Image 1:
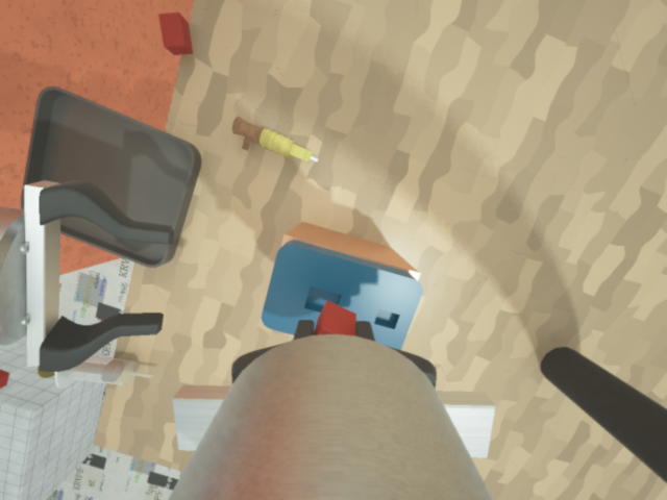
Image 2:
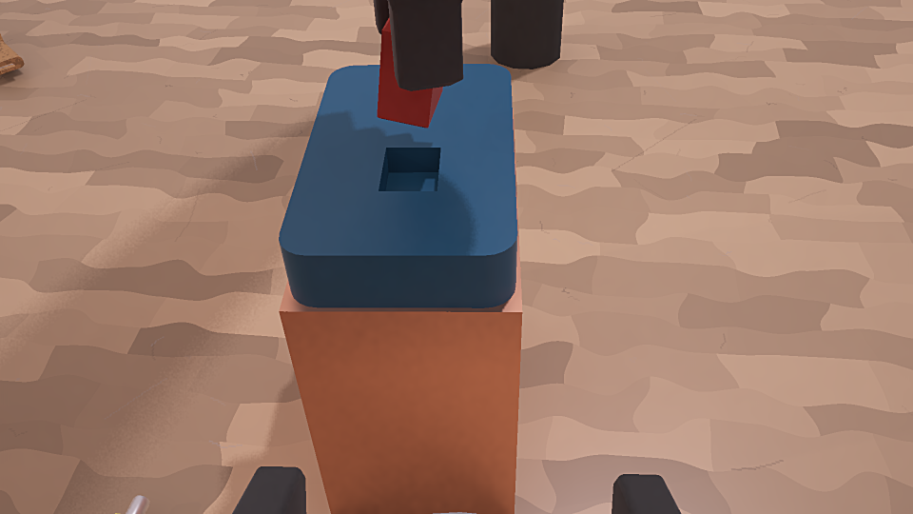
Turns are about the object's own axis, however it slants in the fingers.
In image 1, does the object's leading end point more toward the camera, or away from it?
Away
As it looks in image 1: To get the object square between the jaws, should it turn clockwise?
No
